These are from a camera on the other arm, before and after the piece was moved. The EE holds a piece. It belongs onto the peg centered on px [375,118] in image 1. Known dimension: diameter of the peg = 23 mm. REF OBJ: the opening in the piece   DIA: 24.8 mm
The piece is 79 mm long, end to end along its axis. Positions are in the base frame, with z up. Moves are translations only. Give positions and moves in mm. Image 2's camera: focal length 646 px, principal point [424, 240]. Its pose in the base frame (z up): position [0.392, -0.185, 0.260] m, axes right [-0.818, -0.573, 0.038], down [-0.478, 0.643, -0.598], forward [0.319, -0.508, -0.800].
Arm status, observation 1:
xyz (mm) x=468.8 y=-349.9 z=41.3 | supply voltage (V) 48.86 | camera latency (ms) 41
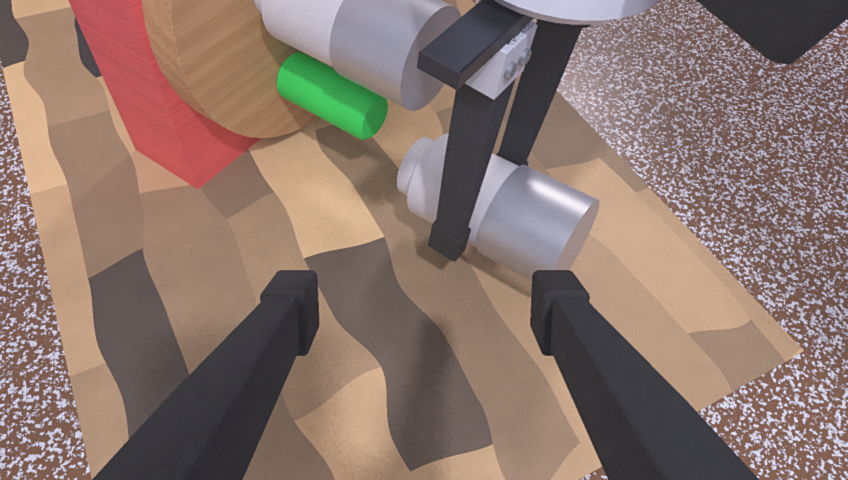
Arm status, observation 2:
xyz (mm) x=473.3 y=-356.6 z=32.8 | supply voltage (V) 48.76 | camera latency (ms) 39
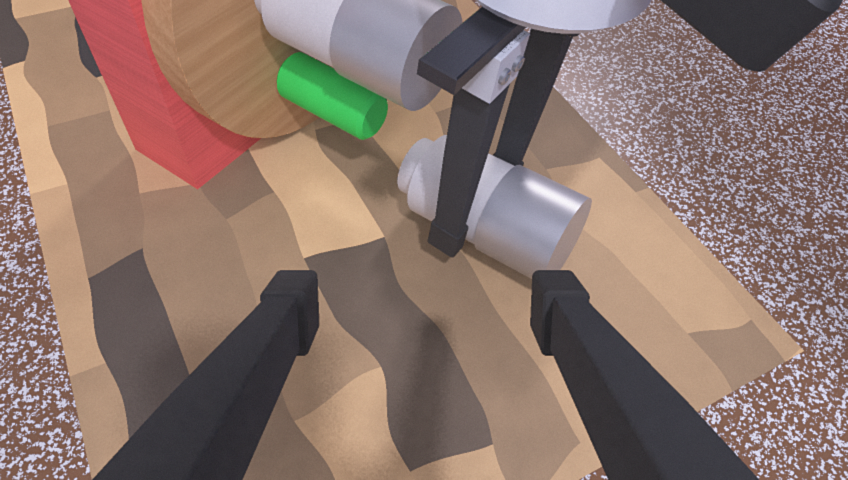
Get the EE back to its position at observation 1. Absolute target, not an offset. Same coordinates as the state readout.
x=468.8 y=-349.9 z=41.3
